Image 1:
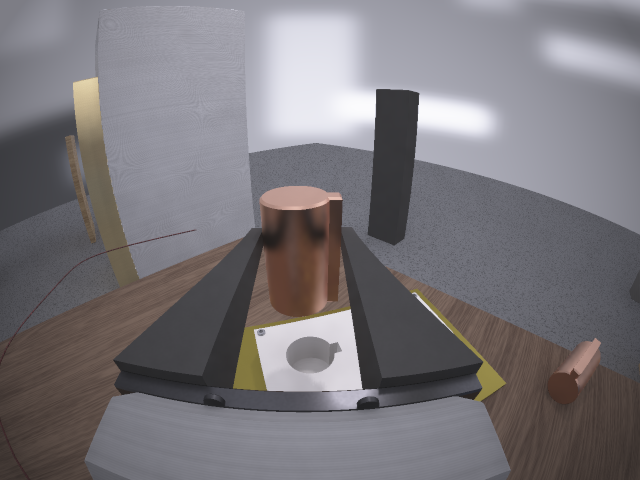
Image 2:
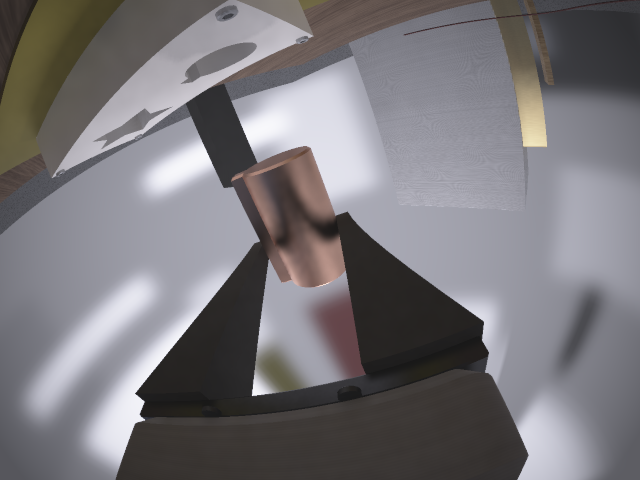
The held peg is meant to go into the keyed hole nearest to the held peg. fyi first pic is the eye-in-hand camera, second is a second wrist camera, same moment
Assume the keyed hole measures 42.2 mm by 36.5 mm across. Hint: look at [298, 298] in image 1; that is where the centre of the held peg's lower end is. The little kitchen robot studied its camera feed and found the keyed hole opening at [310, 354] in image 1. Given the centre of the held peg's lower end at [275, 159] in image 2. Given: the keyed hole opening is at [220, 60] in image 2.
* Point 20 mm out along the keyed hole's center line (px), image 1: [309, 336]
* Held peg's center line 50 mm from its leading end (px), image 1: [295, 224]
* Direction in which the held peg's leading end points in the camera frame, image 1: [0.00, 0.89, 0.47]
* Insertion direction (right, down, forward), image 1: [0.00, 0.89, 0.47]
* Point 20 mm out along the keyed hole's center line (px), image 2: [235, 96]
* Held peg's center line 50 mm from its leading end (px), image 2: [311, 244]
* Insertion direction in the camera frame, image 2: [-0.34, -0.83, -0.44]
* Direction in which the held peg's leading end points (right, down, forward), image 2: [-0.34, -0.83, -0.44]
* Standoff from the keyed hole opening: 0.0561 m
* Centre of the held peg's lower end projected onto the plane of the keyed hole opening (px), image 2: [232, 54]
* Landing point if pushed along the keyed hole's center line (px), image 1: [301, 355]
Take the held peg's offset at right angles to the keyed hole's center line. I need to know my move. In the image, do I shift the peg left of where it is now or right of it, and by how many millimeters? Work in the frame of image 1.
Right of it, 6.2 mm
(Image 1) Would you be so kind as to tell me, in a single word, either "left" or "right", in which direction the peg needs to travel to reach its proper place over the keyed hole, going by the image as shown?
right
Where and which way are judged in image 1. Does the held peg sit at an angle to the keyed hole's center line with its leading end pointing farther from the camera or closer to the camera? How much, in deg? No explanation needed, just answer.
0°
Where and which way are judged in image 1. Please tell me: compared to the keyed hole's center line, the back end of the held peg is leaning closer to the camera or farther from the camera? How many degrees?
0°
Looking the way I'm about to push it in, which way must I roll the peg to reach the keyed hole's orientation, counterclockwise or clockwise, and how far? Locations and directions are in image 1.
Counterclockwise, 17°.
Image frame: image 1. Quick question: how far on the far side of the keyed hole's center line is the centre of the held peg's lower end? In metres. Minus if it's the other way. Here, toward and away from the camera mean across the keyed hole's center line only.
-0.0008
